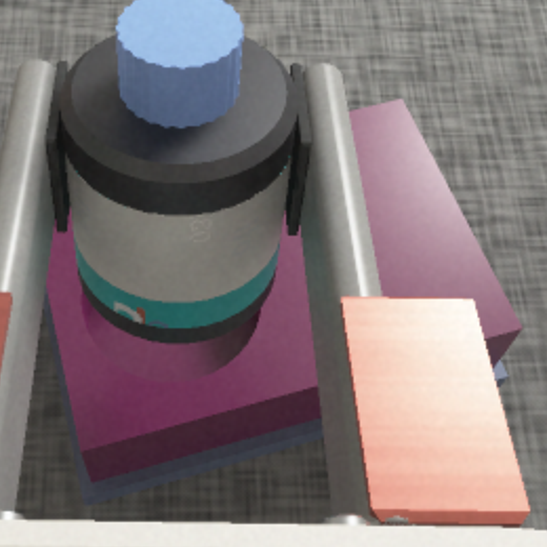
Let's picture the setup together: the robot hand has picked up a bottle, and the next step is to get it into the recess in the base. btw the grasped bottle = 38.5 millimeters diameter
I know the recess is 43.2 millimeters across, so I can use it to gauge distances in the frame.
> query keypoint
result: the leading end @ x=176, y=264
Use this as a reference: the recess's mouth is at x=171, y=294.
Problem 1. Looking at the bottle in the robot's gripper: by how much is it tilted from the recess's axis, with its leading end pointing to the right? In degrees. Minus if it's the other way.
-2
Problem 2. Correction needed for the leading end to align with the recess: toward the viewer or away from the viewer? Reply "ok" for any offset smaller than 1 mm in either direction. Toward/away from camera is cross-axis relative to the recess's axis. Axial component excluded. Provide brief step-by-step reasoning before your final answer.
Leading end at x=176, y=264, recess at x=171, y=294
Gap along the axis ≈ 40.5 mm
Pushed straight in, it lands at x=179, y=344
Its miss has a component of 50.6 px toward the viewer
Scale that way ≈ 4.0 px/mm
Offset = 50.6 / 4.0 = 12.6 mm
=> away
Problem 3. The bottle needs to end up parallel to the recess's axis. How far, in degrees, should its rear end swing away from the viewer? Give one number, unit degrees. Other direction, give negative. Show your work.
If it were straight, the bottle would be seen about 27° from end-on
It's seen about 37° from end-on
Its rear end leans 37 - 27 = 10° away from the viewer, so its leading end points toward the viewer
=> -10
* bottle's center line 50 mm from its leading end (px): x=179, y=68
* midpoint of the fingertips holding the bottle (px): x=178, y=109
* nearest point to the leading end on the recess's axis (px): x=167, y=208
